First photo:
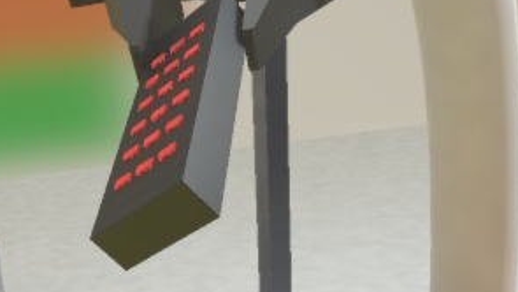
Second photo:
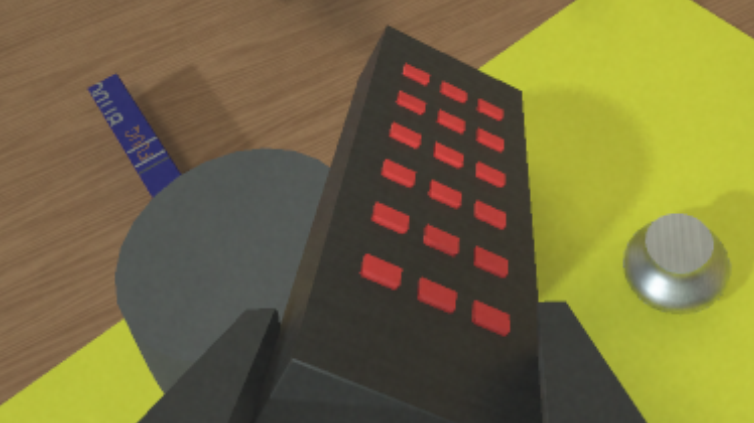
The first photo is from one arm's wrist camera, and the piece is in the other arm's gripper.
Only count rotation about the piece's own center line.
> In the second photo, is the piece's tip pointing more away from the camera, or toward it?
Away

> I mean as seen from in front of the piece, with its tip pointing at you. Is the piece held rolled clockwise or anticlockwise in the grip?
Anticlockwise
